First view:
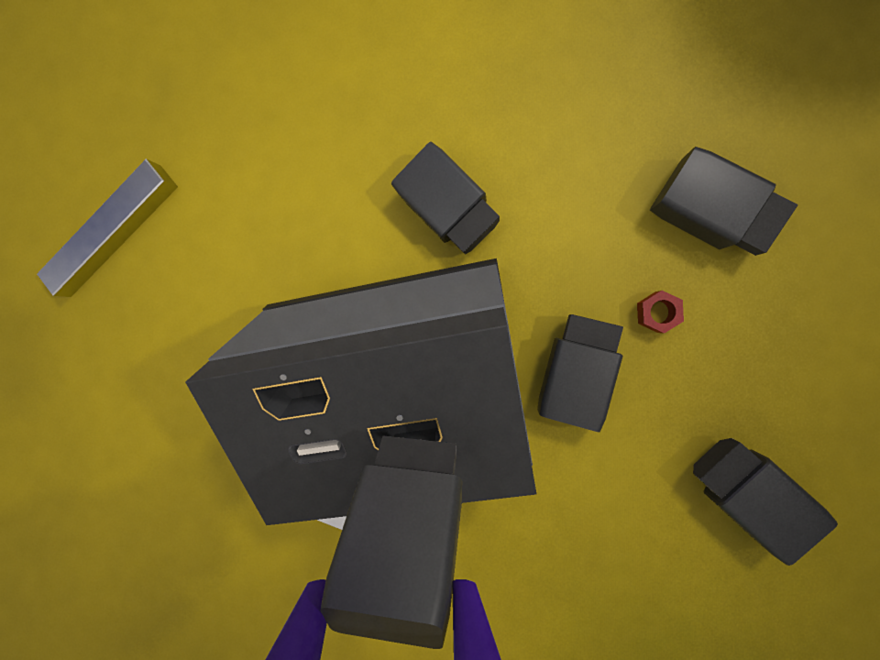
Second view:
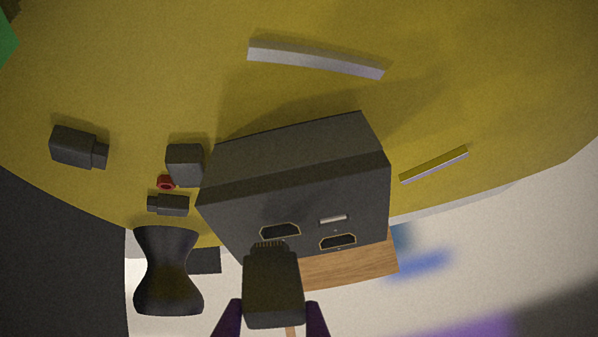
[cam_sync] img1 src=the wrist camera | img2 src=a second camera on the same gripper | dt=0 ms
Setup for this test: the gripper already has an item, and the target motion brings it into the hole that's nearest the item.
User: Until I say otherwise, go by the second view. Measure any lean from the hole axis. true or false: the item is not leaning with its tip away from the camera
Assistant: false
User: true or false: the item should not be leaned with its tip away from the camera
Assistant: true
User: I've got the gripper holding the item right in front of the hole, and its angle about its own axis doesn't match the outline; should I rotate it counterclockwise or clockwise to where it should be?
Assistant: Rotate it 13° counterclockwise.
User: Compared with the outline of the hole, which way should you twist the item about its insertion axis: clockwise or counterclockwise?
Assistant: Twist it counterclockwise.
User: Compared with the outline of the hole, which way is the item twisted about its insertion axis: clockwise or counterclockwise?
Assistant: It's twisted clockwise.
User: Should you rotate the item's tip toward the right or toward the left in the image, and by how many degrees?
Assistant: Toward the right, 4°
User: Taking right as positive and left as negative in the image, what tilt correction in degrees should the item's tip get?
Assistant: 4°
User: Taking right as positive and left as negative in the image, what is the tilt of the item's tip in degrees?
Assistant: -4°
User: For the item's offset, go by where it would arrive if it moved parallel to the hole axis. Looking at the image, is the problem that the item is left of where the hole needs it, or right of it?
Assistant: It's left of it.
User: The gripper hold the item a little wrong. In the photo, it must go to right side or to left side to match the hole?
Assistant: Right side
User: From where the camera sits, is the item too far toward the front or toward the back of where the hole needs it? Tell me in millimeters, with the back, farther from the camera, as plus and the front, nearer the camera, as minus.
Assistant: +4 mm
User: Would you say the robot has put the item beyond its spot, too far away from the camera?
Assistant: Yes
